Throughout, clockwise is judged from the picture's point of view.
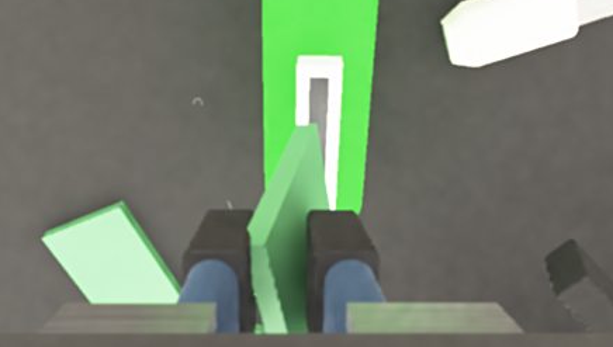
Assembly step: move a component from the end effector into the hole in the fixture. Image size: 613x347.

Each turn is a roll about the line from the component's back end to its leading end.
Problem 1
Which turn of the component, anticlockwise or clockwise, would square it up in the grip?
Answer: Clockwise
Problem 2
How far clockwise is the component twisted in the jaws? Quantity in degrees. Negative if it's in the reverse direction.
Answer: -11
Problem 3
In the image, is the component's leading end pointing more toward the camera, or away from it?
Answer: Away
